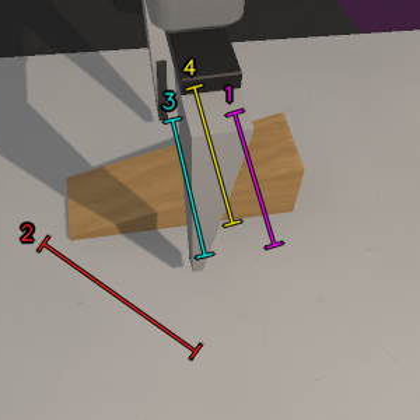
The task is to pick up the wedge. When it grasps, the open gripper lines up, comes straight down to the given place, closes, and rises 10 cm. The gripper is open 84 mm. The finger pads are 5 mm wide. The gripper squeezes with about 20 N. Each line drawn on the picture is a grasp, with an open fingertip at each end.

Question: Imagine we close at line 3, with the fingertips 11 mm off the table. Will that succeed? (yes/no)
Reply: yes
